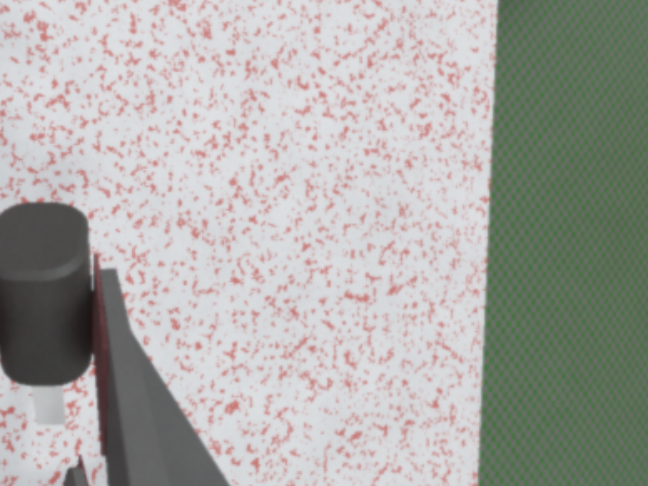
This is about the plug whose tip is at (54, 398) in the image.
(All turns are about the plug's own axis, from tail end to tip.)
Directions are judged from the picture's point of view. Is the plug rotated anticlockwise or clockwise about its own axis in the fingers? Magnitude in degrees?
clockwise, 5.3 degrees
